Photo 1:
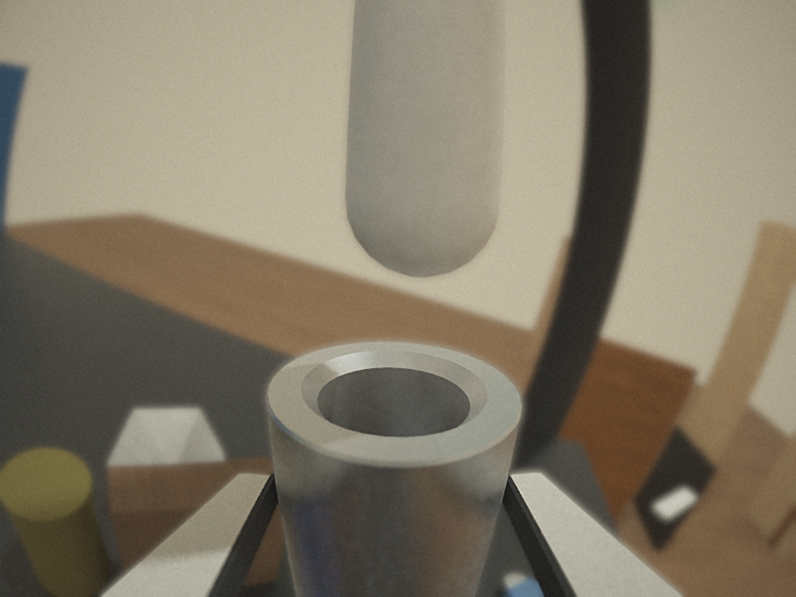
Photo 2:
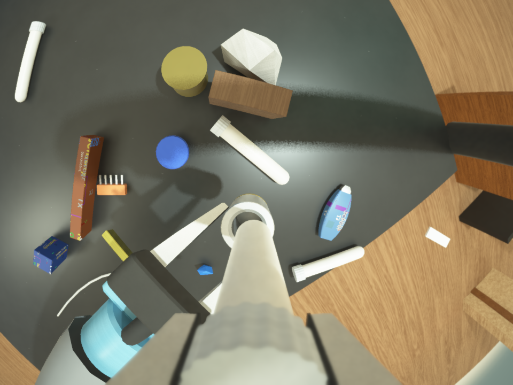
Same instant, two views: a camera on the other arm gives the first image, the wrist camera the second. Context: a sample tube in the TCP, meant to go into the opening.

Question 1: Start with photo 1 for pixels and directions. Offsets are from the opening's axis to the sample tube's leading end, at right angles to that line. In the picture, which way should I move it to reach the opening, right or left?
left
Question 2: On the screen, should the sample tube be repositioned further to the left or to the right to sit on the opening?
It should be repositioned further to the left.
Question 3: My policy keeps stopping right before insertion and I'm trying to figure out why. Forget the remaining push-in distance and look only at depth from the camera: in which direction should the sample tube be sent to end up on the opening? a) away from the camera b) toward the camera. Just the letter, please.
b
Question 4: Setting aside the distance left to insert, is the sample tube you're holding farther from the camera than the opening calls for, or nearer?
Farther
